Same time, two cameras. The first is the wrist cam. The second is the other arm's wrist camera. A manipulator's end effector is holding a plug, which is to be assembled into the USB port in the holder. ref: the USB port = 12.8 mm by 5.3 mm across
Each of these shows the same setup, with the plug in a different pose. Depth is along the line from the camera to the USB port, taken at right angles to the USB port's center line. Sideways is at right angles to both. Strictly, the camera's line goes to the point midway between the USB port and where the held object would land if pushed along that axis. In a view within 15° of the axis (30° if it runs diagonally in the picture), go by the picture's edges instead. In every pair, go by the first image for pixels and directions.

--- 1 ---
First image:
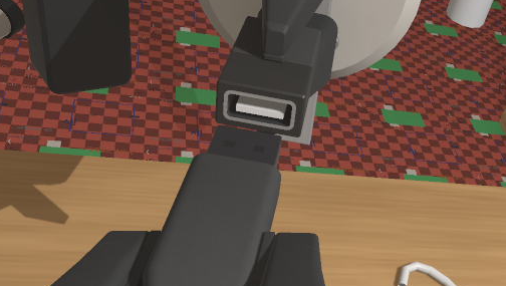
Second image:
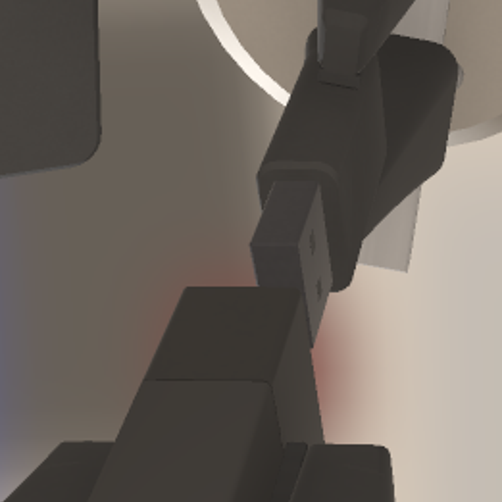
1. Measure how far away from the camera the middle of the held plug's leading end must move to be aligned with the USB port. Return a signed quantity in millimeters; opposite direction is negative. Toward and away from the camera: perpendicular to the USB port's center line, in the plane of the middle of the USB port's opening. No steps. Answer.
-0.1
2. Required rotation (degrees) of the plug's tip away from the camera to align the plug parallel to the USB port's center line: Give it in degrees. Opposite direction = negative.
0.0
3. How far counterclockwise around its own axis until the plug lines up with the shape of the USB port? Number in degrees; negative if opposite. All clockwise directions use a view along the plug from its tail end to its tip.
0.0
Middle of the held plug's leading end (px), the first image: [249, 139]
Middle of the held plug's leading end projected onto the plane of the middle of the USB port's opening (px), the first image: [259, 110]
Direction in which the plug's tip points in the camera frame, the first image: [0.04, -0.63, 0.77]

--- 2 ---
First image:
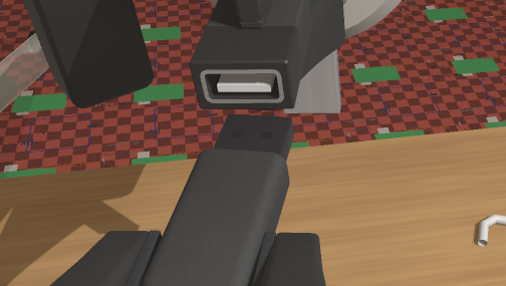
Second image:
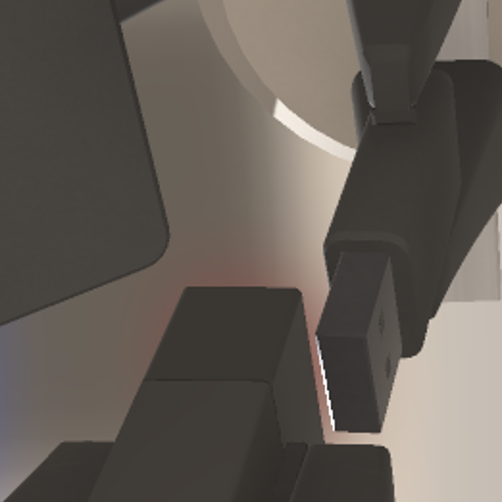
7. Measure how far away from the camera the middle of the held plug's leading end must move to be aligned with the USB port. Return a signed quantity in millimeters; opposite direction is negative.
-6.1
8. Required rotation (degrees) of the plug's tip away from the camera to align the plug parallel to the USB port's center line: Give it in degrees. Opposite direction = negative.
4.8
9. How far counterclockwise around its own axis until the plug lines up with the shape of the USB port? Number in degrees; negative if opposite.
0.6
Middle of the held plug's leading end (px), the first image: [261, 124]
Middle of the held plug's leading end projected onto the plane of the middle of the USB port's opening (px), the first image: [262, 122]
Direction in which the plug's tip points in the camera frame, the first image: [0.12, -0.72, 0.69]
